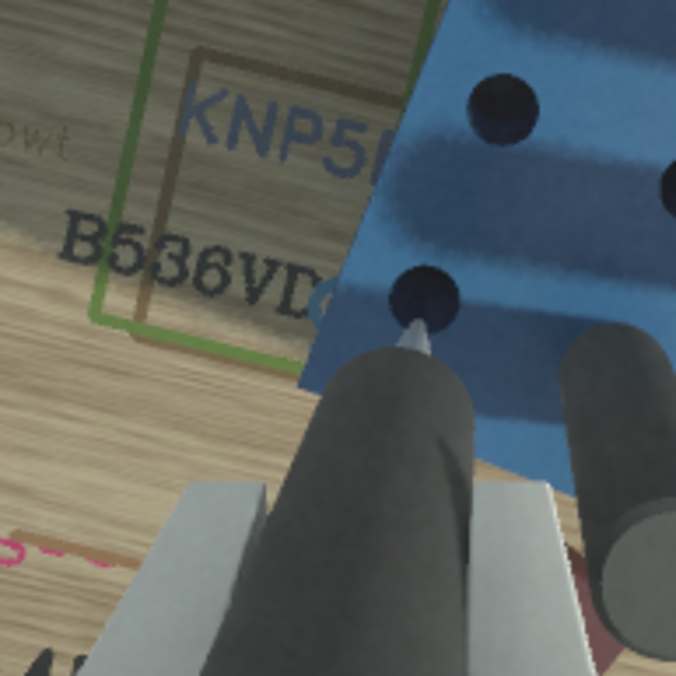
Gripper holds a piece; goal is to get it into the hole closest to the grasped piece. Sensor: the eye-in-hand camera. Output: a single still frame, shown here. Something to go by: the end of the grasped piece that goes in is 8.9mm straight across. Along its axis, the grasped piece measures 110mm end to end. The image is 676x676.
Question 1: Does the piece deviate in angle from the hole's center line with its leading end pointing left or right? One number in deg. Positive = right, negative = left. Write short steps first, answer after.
Leading end at (418, 326)
50 mm back along its center line: (389, 451)
If it were straight, that would be at (386, 452)
The difference has a component of 3.3 px right
At about 11.16 px/mm, that's 3.3 / 11.16 = 0.3 mm
Its tail end leans asin(0.3 / 50) = 0° that way
Final answer: 0
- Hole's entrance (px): (424, 300)
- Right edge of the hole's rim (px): (460, 300)
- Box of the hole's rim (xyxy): [389, 265, 460, 335]
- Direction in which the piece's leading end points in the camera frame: [0.01, -0.15, 0.99]
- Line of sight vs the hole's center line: 12°
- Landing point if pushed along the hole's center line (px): (424, 301)
